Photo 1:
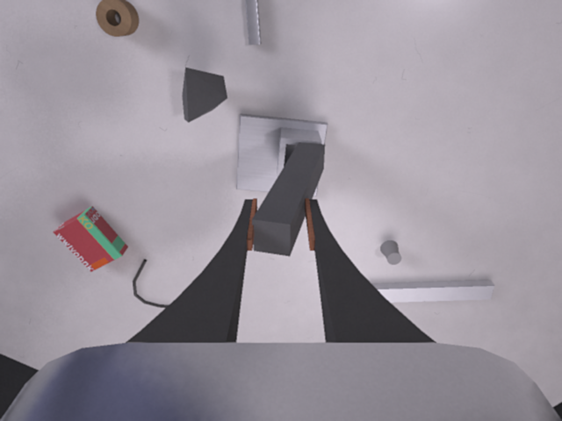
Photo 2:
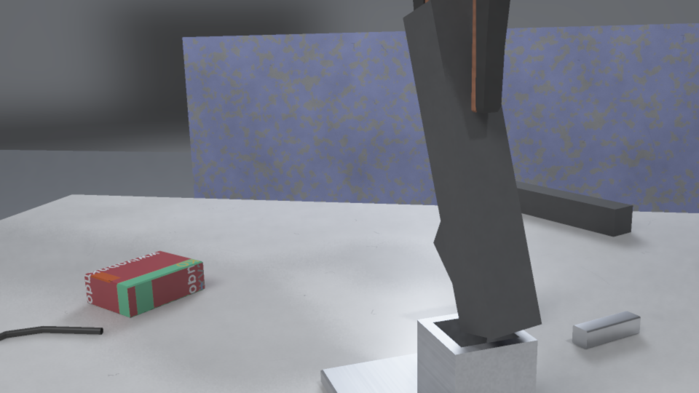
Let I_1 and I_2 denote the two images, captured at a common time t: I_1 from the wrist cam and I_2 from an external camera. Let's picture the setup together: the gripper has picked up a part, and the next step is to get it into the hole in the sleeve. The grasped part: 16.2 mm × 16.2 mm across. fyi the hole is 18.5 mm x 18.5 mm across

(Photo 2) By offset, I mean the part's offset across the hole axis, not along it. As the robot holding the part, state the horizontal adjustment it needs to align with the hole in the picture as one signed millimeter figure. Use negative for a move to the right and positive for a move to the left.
+7.1 mm
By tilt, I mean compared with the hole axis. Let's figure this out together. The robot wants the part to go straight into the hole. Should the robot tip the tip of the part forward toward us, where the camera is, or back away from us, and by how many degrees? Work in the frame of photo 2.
Back away from us, 10 degrees.
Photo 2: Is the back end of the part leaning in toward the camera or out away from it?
away
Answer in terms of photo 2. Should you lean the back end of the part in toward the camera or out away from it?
toward
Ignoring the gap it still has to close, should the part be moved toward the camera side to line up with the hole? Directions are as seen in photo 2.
No
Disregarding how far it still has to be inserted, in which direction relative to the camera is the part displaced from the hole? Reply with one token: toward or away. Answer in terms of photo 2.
toward
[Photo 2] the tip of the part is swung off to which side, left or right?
right
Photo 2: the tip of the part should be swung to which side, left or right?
left
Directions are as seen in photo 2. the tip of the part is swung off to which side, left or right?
right
